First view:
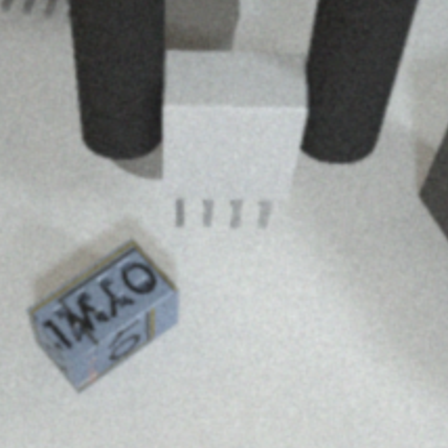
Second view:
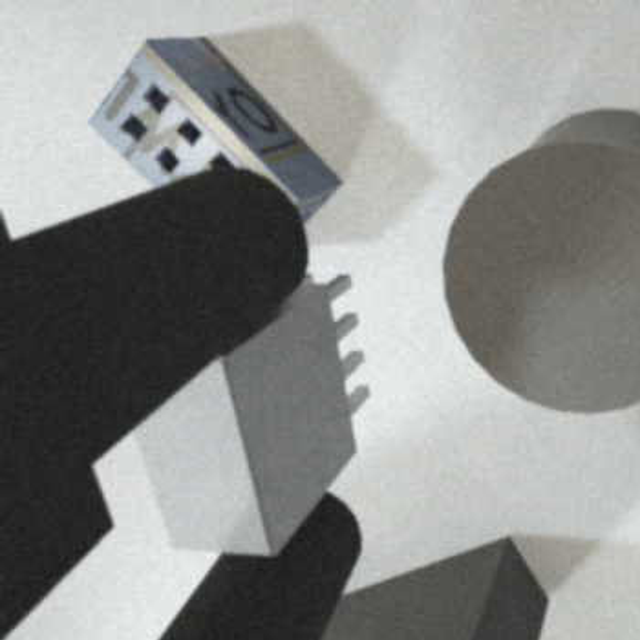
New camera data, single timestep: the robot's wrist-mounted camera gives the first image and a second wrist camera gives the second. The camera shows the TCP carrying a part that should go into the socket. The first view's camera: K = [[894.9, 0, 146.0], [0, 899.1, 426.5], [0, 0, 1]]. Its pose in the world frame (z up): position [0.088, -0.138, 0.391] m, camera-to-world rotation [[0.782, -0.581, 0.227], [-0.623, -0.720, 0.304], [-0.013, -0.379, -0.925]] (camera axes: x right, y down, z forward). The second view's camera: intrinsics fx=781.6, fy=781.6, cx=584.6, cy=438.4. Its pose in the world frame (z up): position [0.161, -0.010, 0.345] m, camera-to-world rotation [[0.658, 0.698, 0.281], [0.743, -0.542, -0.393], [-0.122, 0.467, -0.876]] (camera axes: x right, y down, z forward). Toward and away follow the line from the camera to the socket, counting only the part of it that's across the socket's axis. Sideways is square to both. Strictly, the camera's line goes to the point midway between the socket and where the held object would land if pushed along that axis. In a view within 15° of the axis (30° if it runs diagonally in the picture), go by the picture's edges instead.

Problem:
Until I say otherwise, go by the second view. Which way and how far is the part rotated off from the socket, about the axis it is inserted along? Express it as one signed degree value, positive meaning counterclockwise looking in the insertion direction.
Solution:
-41°
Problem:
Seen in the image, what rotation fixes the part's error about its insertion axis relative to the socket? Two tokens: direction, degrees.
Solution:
anticlockwise 41
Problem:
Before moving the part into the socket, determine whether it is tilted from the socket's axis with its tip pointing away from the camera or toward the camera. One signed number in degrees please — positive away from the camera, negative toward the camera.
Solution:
0
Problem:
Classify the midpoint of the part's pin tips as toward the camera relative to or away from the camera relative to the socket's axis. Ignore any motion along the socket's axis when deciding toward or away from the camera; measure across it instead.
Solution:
Toward
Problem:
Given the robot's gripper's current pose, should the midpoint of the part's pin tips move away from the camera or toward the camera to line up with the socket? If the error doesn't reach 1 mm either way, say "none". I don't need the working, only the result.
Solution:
Away
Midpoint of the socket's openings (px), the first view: [103, 298]
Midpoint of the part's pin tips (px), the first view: [221, 212]
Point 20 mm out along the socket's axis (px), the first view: [95, 234]
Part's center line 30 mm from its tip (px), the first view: [233, 95]
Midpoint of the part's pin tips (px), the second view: [337, 336]
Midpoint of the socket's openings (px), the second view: [195, 162]
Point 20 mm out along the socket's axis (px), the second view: [86, 193]
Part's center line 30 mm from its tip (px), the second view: [214, 444]
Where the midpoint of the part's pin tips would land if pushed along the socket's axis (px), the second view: [347, 327]
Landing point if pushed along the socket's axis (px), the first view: [219, 224]
